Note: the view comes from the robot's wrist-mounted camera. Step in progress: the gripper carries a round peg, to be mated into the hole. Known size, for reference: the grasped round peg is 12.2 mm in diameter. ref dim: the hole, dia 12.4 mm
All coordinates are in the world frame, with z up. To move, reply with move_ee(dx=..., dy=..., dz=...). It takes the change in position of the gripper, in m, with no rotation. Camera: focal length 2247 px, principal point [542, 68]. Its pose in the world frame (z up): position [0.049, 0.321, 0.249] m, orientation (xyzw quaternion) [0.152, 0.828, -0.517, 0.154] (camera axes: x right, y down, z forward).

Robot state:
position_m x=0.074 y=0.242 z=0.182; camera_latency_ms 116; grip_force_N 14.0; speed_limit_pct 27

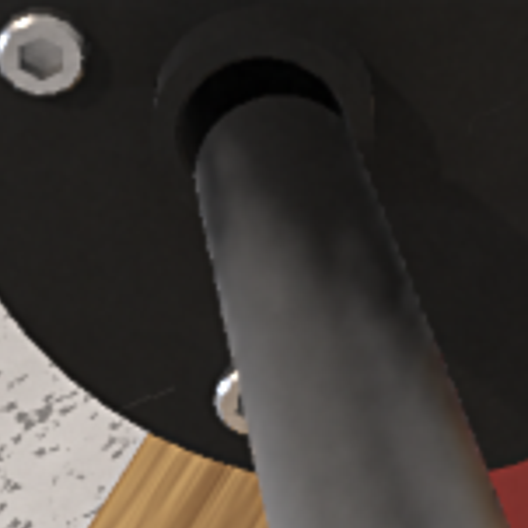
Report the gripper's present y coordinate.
0.242 m
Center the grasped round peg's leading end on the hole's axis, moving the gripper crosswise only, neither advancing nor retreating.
move_ee(dx=0.001, dy=0.000, dz=0.001)
